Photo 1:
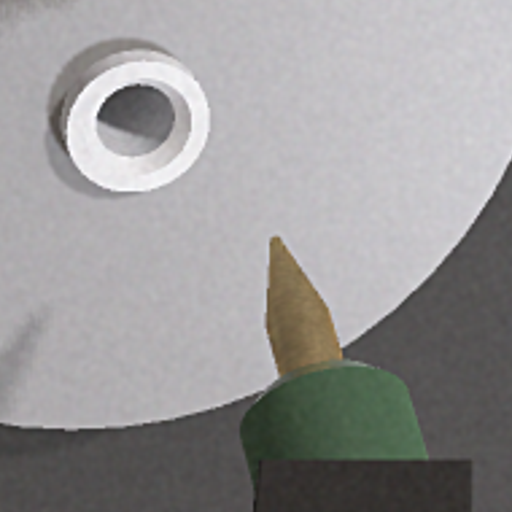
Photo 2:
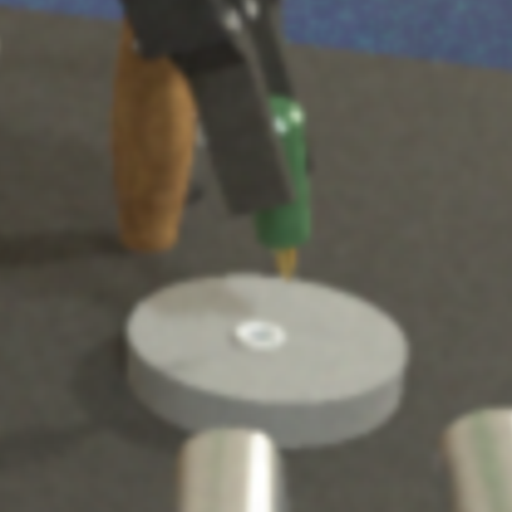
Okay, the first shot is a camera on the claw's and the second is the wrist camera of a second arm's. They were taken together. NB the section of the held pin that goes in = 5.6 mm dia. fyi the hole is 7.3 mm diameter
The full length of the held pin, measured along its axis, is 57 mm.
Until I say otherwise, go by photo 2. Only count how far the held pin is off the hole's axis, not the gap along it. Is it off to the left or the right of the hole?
right
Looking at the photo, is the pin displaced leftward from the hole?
No
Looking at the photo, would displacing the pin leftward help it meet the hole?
Yes
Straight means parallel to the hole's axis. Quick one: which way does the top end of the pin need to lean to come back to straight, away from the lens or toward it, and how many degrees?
Away from the lens, 19°
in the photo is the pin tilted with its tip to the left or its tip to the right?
right
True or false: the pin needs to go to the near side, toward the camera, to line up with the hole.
False
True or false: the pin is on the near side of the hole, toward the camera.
True
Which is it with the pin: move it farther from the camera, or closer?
Move it farther from the camera, 3 mm.
